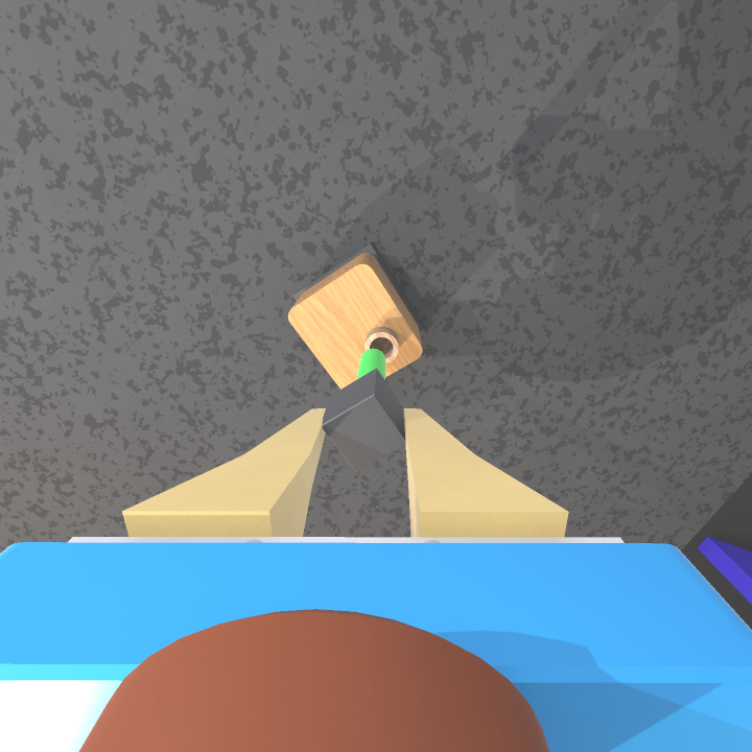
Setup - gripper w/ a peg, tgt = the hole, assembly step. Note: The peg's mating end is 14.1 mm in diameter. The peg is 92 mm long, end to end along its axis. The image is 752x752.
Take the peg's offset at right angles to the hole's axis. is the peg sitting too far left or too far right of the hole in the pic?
too far left

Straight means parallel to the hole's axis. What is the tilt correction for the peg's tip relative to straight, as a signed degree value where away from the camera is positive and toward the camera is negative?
-6°
